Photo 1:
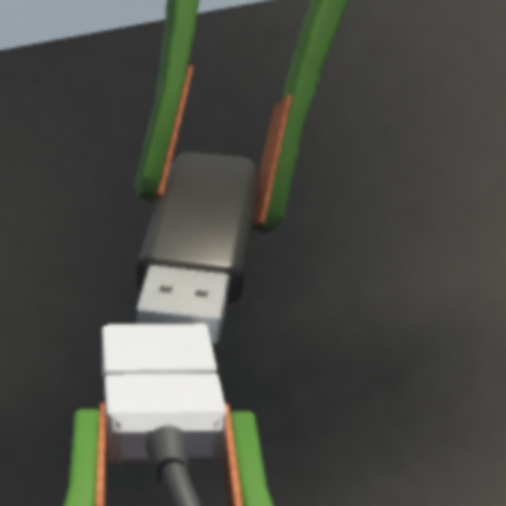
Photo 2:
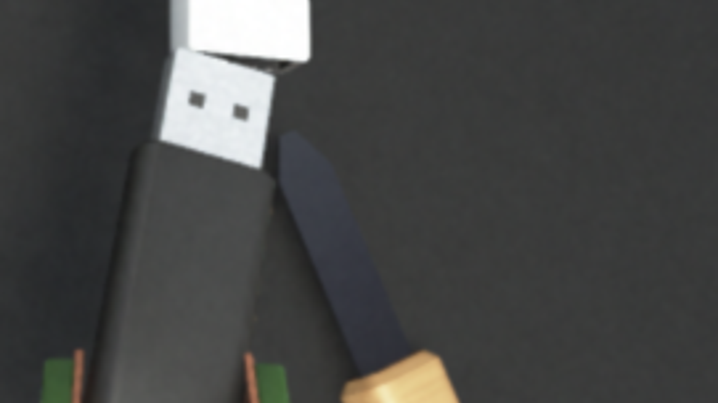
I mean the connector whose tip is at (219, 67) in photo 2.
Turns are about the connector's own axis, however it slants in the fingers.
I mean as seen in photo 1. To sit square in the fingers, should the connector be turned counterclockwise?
No
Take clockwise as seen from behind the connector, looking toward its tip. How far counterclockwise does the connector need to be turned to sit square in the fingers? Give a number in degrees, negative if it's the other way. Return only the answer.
17
